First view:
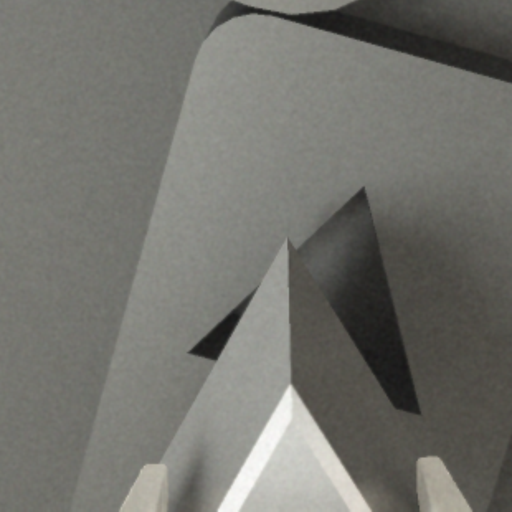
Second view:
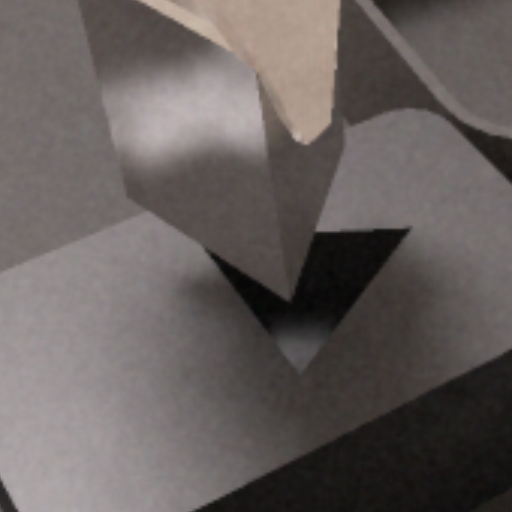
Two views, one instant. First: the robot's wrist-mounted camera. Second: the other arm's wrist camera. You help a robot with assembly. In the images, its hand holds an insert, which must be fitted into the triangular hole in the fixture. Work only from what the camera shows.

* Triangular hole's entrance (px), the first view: (324,319)
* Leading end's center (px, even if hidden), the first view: (290,381)
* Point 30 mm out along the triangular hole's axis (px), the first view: (335,427)
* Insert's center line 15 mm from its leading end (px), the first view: (291,441)
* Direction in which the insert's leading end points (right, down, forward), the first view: [-0.02, -0.11, 0.99]
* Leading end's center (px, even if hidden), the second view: (255,218)
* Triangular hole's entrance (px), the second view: (303,277)
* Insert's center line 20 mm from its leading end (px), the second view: (237,110)
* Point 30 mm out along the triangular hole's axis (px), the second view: (281,123)
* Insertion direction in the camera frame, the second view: [-0.01, 0.68, 0.74]
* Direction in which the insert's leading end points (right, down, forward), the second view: [-0.01, 0.68, 0.74]
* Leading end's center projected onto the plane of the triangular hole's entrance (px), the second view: (265,275)
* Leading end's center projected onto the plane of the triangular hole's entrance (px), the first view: (289,342)
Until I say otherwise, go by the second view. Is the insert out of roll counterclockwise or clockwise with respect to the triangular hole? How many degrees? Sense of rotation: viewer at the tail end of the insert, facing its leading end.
Counterclockwise, 17°
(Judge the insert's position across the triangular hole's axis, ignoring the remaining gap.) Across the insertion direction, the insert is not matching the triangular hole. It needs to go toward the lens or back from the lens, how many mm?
Toward the lens, 2 mm.
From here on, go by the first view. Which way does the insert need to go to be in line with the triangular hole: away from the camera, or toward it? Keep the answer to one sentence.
It needs to go toward the camera.
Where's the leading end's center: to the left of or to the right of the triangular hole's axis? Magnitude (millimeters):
Left, 5 mm
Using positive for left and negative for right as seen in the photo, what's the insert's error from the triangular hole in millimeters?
+5 mm
